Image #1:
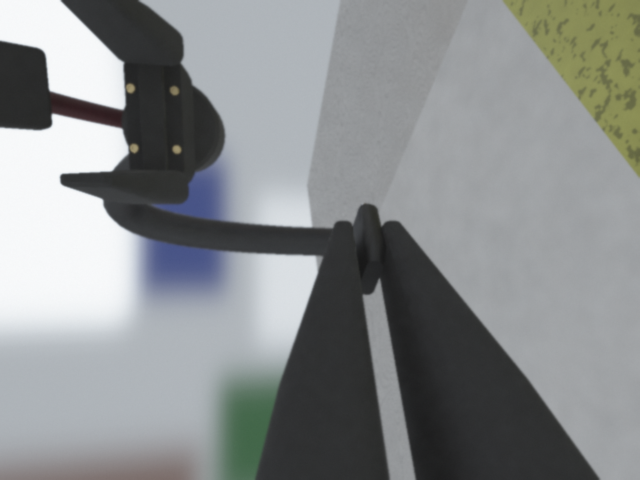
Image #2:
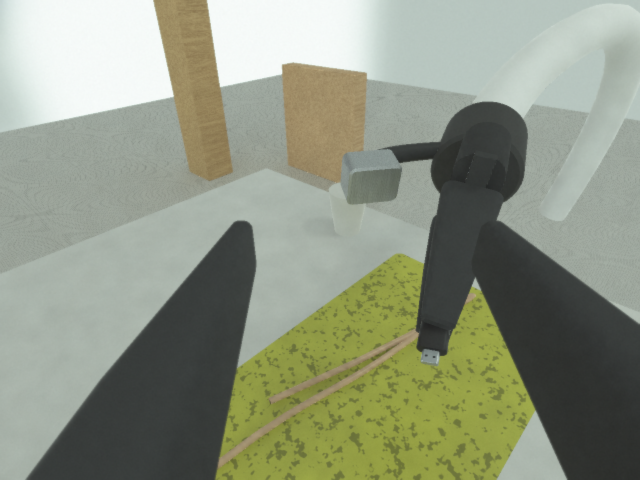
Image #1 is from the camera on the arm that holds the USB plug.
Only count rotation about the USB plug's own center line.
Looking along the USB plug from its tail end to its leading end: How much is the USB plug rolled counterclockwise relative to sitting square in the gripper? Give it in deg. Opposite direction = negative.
-14

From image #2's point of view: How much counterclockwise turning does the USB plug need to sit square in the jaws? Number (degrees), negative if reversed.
-14

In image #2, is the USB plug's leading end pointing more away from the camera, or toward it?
toward

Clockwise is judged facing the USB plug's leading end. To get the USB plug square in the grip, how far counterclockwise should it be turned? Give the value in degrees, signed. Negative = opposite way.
-14

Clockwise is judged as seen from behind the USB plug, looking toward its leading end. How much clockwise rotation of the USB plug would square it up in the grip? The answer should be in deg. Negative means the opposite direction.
-14
